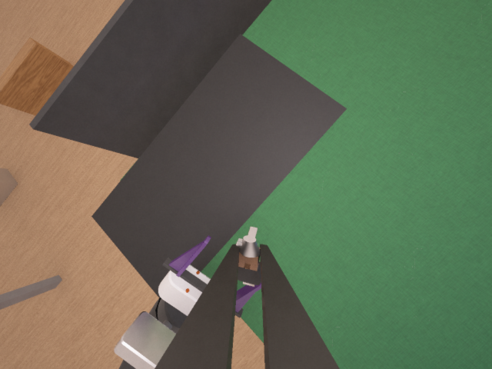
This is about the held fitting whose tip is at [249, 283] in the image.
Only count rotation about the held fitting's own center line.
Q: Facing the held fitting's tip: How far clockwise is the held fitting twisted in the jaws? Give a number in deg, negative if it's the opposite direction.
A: -13

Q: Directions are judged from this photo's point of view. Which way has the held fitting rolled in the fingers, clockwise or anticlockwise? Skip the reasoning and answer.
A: clockwise
